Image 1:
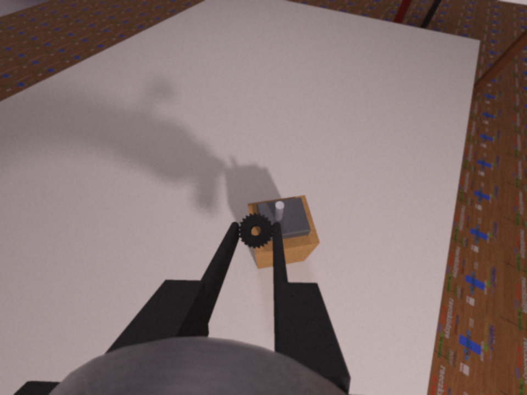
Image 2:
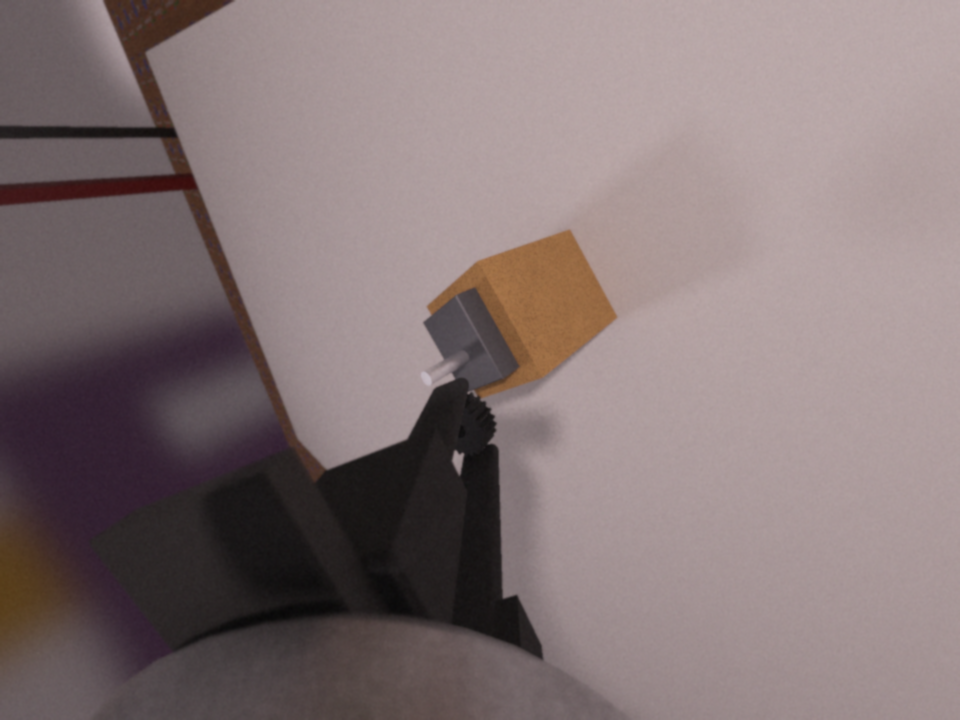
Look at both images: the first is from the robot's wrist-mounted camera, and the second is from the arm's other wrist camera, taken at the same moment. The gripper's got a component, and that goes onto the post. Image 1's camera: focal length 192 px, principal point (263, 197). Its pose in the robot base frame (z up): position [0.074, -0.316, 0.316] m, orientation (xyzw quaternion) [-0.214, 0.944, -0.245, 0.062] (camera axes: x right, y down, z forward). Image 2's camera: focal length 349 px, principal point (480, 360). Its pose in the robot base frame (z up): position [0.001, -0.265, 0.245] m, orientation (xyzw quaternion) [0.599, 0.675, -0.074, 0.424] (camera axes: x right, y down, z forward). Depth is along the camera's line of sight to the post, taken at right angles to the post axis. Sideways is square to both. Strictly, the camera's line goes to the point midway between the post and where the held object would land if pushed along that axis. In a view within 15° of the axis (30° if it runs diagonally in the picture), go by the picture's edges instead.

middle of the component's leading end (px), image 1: (256, 231)
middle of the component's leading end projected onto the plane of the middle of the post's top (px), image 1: (256, 232)
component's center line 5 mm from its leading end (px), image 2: (464, 422)
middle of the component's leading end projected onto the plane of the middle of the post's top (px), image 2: (474, 413)
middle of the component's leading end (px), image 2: (470, 416)
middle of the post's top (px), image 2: (426, 378)
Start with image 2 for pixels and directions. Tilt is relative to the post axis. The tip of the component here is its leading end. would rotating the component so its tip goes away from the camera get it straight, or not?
no
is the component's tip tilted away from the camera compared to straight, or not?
yes
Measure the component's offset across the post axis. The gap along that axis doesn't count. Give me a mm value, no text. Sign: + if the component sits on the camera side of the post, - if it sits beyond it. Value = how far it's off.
21.0
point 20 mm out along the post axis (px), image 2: (396, 396)
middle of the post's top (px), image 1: (279, 205)
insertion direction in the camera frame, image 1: [0.01, 0.49, 0.87]
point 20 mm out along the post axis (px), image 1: (281, 194)
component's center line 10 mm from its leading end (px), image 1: (255, 230)
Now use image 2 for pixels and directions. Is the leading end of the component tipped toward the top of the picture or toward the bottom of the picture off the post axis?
up
